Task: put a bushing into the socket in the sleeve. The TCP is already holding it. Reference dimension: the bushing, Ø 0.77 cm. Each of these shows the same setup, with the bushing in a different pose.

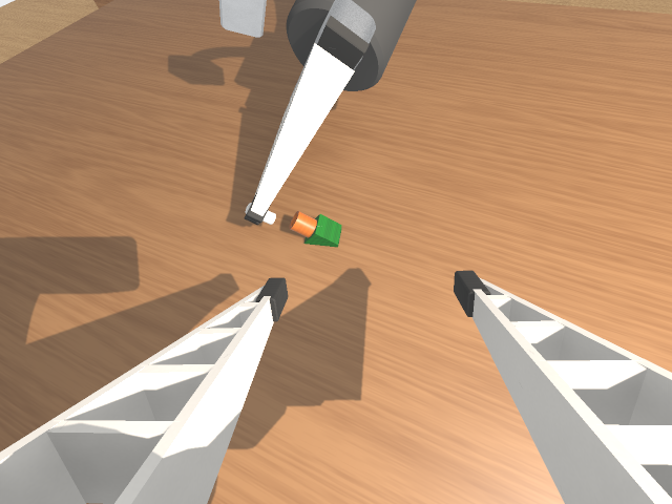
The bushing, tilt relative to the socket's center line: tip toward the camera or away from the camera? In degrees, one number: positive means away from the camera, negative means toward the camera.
+13.0
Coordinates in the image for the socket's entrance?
[294, 219]

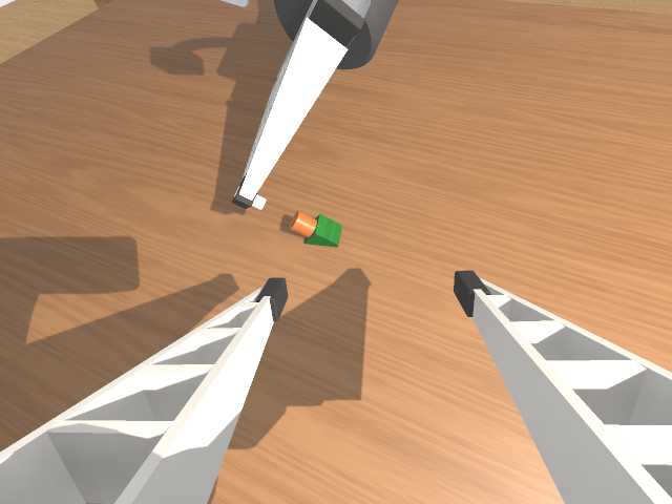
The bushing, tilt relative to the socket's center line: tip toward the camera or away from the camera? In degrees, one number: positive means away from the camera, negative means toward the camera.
0.0
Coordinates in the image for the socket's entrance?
[294, 219]
